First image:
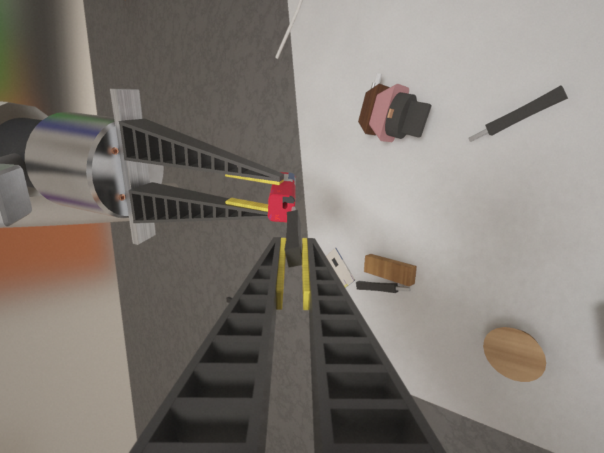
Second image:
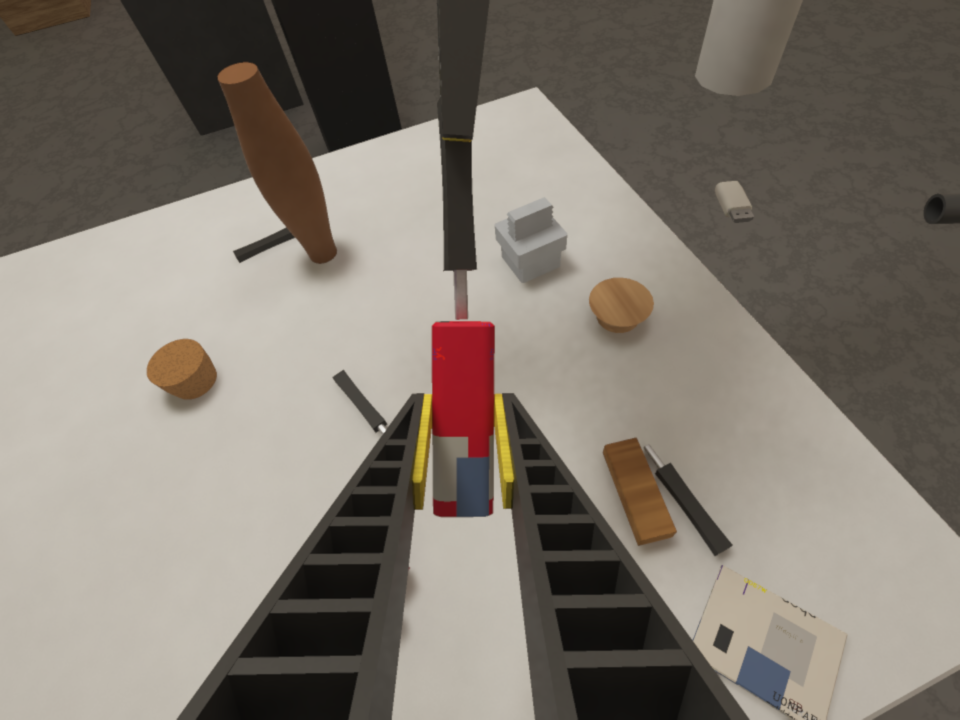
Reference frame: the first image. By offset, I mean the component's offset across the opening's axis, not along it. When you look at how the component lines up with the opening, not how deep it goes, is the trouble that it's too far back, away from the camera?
Yes
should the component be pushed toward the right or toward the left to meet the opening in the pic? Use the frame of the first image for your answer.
toward the left
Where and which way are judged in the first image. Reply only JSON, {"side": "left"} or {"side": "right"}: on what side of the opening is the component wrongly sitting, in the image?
{"side": "right"}
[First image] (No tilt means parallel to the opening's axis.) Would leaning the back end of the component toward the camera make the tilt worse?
Yes
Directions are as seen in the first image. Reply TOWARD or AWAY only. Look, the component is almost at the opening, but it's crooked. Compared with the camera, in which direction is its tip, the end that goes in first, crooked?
AWAY
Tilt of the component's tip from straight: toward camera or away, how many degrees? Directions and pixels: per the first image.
Away, 1.9°
